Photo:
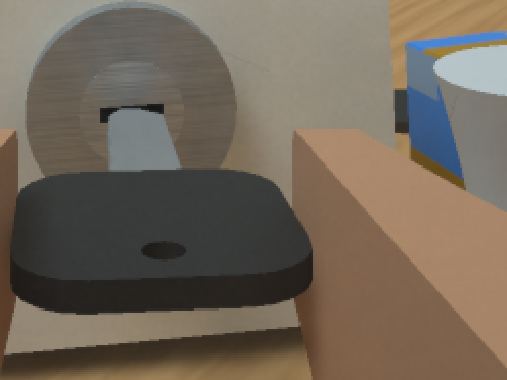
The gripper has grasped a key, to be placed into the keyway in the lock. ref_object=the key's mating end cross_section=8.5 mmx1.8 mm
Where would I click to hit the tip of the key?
(129, 116)

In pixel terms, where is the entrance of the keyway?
(131, 113)

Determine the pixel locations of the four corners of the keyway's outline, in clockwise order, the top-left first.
(99, 108), (163, 103), (163, 117), (100, 122)

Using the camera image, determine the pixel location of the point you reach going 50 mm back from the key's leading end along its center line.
(165, 276)

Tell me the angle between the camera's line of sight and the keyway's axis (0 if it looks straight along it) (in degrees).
17°

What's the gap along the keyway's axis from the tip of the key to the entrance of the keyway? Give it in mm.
2.8 mm

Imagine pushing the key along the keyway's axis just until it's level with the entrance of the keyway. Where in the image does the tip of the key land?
(127, 109)

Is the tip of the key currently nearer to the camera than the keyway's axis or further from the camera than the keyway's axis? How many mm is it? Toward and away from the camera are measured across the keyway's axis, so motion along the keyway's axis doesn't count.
nearer, 0.5 mm

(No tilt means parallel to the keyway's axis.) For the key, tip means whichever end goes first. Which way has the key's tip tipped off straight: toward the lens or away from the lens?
Away from the lens, by 2°.

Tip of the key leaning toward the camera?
No

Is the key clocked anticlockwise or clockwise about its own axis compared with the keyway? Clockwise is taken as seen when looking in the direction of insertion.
clockwise

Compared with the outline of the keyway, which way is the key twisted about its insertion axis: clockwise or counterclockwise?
It's twisted clockwise.

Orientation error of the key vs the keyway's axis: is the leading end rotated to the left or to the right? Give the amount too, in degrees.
left, 1°

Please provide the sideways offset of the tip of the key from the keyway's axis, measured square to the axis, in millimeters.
0.7 mm
